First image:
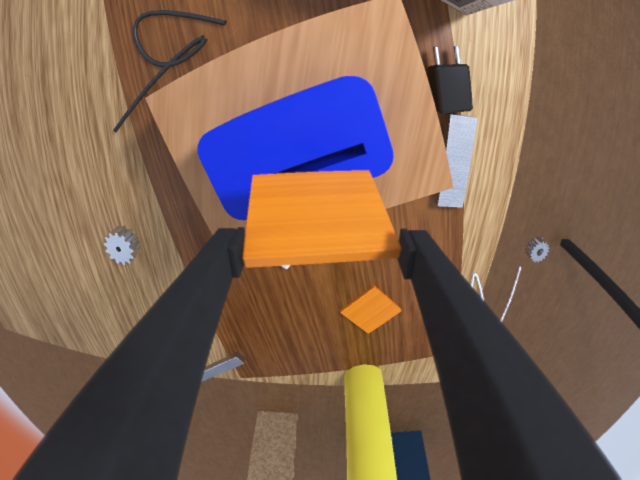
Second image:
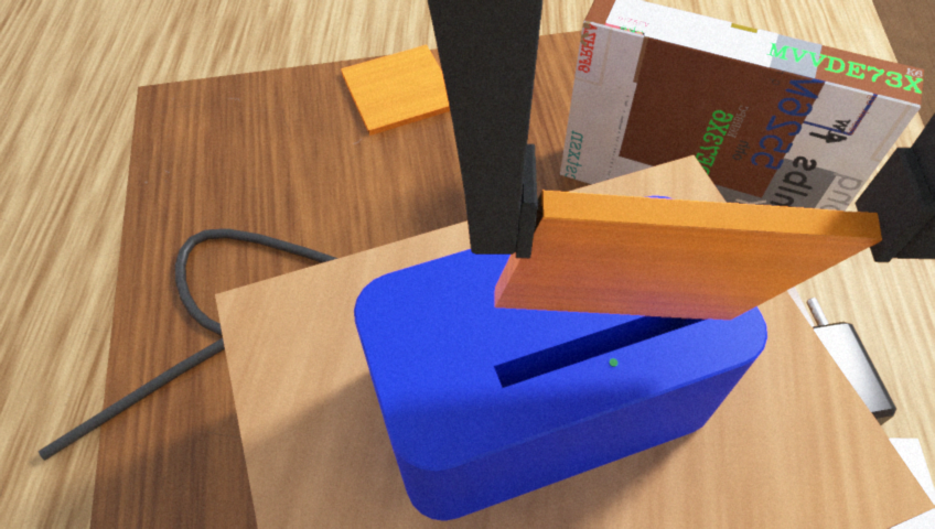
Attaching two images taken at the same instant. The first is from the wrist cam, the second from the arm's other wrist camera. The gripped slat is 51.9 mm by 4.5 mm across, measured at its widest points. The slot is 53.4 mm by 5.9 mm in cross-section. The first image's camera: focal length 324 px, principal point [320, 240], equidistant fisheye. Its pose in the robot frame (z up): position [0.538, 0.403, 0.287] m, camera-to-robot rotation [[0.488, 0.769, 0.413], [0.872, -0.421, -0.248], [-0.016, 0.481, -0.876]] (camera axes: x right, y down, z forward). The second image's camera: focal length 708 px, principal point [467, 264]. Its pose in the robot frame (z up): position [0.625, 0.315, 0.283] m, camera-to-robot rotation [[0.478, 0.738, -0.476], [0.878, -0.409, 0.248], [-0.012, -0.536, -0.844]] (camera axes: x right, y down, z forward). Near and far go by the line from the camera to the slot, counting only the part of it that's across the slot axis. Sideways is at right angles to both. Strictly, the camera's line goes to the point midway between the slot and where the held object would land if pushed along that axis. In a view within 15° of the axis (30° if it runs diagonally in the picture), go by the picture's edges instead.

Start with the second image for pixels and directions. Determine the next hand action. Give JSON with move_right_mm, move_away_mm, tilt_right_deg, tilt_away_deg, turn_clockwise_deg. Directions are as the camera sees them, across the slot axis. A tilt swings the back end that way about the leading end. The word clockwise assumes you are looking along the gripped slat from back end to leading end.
{"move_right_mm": 0.4, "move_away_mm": 0.1, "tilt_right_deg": -11, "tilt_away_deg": 11, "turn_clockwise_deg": -20}

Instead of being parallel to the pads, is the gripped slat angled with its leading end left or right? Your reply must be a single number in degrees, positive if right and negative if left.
-6
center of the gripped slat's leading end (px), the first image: [311, 176]
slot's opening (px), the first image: [313, 165]
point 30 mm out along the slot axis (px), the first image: [311, 184]
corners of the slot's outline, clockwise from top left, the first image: [263, 177], [363, 142], [366, 153], [267, 187]
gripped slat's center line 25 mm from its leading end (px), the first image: [316, 210]
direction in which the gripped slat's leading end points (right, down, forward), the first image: [-0.10, -0.68, 0.73]
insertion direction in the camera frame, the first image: [0.02, -0.48, 0.88]
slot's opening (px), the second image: [602, 342]
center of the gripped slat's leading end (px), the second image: [613, 304]
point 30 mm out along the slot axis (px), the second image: [625, 276]
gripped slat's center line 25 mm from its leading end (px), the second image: [653, 268]
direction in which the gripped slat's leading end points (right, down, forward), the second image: [-0.10, 0.31, 0.94]
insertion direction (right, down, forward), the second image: [0.01, 0.54, 0.84]
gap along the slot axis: 18.3 mm
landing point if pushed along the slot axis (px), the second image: [601, 341]
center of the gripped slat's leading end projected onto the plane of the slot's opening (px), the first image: [313, 165]

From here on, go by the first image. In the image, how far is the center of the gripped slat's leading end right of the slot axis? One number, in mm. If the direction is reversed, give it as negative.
-0.4
